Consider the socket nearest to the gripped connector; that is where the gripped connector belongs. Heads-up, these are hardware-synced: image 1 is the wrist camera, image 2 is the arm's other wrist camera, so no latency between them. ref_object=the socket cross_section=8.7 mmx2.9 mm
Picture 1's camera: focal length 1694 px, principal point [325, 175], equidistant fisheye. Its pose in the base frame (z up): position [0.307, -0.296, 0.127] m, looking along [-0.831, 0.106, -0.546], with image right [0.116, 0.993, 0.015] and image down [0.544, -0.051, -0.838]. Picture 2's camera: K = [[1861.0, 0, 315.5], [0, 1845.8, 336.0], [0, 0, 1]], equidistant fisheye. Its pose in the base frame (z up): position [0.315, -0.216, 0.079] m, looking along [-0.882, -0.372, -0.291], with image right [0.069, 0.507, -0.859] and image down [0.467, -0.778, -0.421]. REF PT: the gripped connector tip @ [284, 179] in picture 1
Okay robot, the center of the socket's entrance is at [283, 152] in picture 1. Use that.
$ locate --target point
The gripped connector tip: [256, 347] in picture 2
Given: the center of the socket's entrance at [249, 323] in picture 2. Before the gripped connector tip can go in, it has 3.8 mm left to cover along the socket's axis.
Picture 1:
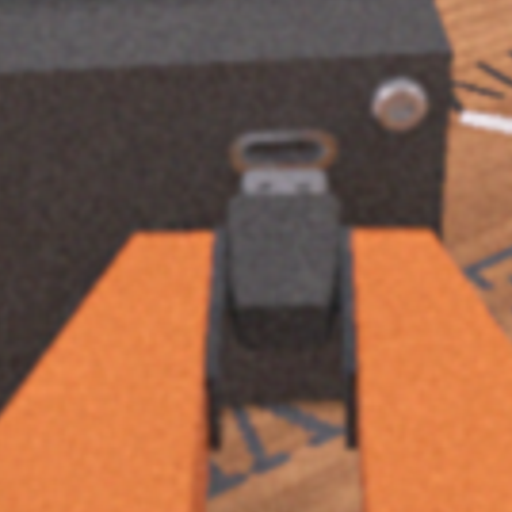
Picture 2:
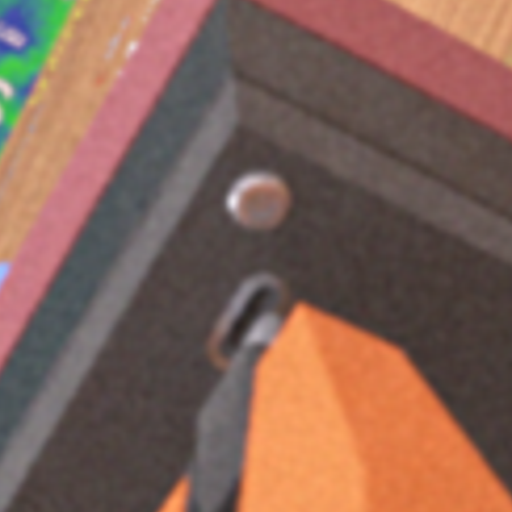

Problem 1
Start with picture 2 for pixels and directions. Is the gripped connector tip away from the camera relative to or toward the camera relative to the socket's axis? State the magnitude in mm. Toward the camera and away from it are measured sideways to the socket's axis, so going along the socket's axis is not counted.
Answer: 0.6 mm away
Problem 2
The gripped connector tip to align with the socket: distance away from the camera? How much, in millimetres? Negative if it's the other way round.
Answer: -0.6
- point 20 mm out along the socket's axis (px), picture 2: [258, 432]
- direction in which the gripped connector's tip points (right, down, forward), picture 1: [-0.01, -0.54, 0.84]
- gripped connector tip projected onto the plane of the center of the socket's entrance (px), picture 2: [254, 328]
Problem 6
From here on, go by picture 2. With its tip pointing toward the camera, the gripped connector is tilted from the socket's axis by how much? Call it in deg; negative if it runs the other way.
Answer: +5
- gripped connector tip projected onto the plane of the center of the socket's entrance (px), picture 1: [280, 158]
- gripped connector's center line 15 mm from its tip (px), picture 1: [283, 266]
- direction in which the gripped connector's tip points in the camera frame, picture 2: [-0.01, -0.54, 0.84]
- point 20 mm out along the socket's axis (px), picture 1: [304, 268]
